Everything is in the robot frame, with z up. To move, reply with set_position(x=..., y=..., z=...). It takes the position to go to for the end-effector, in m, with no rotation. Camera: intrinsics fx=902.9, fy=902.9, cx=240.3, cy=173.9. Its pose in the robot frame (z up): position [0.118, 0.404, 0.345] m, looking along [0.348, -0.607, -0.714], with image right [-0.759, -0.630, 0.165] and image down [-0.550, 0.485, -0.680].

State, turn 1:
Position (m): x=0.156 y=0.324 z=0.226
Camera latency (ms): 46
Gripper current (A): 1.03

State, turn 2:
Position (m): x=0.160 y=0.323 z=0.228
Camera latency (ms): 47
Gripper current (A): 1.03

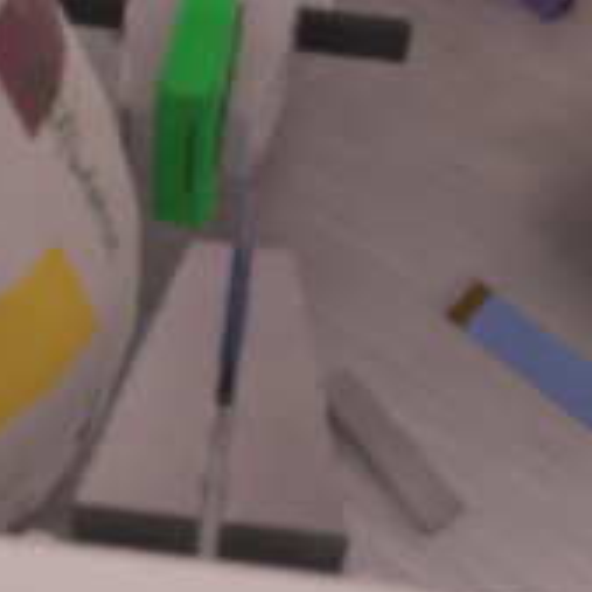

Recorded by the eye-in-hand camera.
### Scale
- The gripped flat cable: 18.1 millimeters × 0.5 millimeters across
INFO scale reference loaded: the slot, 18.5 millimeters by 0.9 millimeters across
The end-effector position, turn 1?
x=0.156 y=0.324 z=0.226
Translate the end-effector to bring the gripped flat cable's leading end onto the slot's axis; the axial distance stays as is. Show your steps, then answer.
Now at x=0.160 y=0.323 z=0.228
Move by x=0.009 y=0.008 z=-0.008
x: 0.160 + 0.009 = 0.169
y: 0.323 + 0.008 = 0.331
z: 0.228 - 0.008 = 0.220
=> set_position(x=0.169, y=0.331, z=0.220)
